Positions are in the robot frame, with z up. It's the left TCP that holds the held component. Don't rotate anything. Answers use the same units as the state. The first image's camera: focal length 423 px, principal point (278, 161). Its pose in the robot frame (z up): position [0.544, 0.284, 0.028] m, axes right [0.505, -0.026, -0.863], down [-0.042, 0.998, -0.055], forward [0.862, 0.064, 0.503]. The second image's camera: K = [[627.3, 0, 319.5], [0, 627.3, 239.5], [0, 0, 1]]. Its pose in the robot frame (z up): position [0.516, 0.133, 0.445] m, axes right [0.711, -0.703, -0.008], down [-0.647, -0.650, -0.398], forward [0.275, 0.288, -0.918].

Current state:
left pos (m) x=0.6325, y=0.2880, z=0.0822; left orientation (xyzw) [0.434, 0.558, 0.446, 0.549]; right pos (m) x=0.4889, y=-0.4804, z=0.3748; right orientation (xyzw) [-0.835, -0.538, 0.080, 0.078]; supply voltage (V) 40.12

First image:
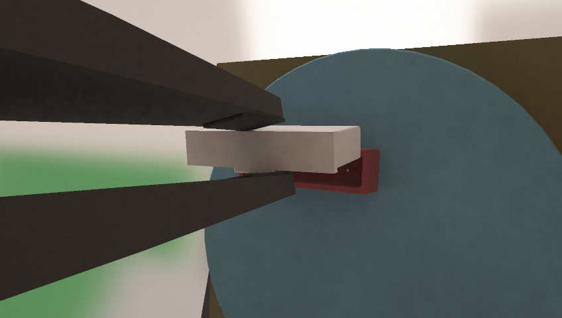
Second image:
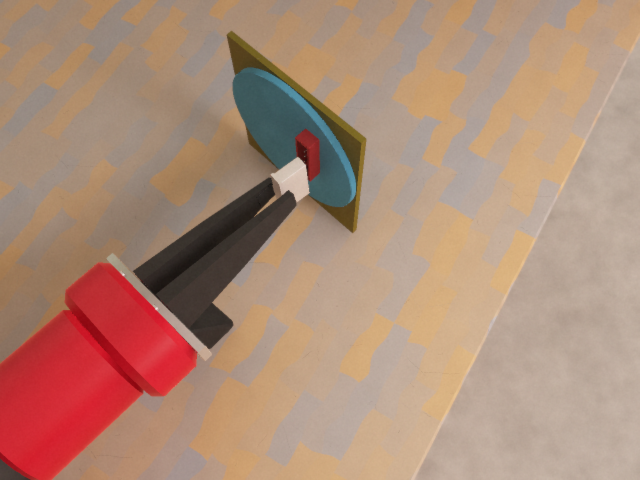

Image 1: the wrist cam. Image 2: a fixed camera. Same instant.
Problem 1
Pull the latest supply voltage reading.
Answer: 40.12 V
